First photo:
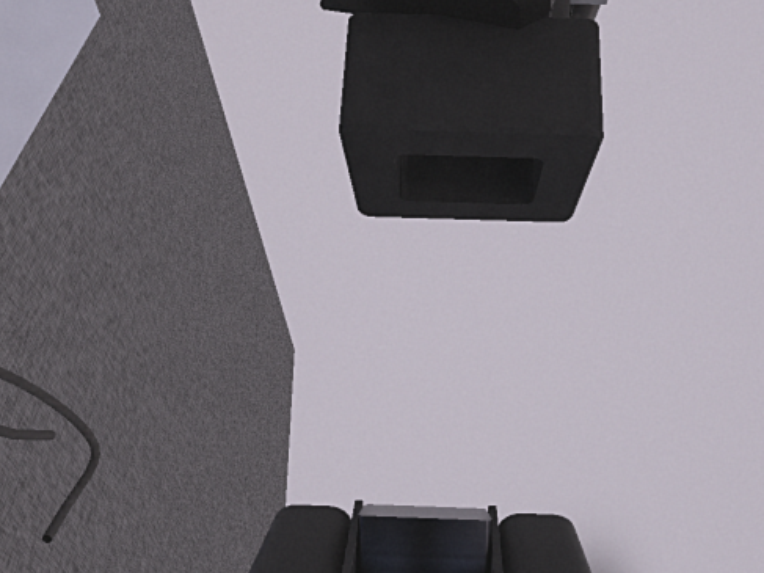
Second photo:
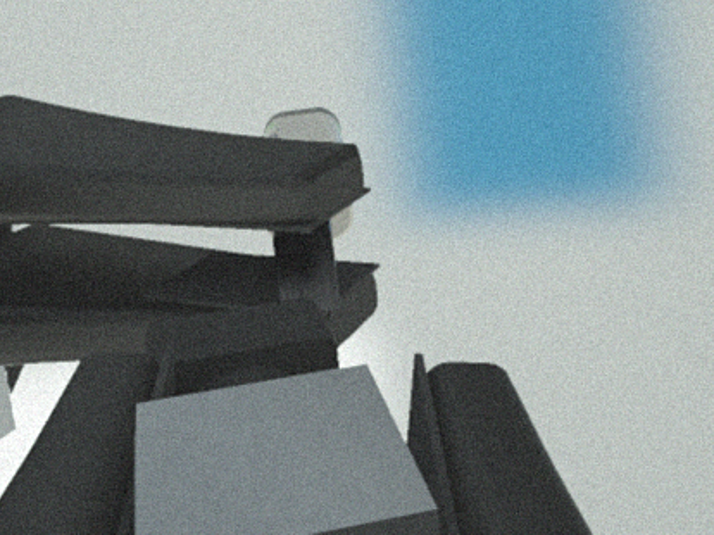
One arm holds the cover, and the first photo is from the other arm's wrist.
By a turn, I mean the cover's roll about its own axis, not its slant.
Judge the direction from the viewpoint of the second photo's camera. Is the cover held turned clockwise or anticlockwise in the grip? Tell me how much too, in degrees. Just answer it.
anticlockwise, 8 degrees
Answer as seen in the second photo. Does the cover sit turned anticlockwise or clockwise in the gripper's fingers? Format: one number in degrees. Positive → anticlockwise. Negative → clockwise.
8
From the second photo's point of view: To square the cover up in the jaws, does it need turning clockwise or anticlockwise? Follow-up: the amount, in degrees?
clockwise, 8 degrees
